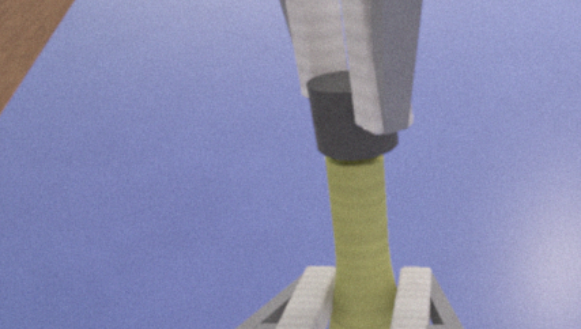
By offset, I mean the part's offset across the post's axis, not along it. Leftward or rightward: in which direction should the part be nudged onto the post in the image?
Leftward
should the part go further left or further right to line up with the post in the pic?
further left
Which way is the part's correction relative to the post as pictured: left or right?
Left
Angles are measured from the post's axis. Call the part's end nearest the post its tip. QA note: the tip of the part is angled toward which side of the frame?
Right
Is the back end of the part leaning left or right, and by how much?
Left, 3°
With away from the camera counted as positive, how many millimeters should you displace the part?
3.4 mm
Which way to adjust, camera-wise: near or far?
Far.
